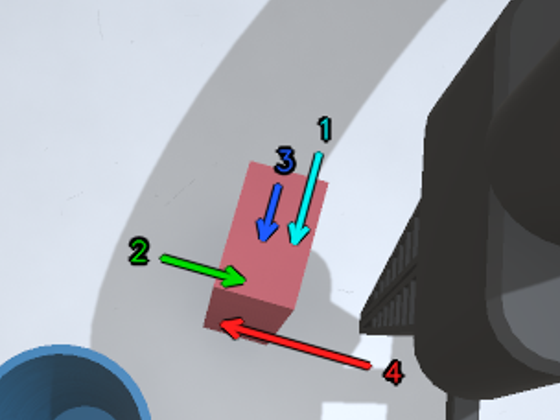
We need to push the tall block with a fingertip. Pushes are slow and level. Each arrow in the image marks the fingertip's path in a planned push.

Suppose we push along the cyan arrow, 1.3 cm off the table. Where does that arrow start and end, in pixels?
From (318, 154) to (295, 241)

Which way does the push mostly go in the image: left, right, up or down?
down

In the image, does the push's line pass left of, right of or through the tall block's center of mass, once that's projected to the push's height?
Right of it

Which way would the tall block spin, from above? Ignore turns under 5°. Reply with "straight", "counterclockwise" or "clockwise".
clockwise
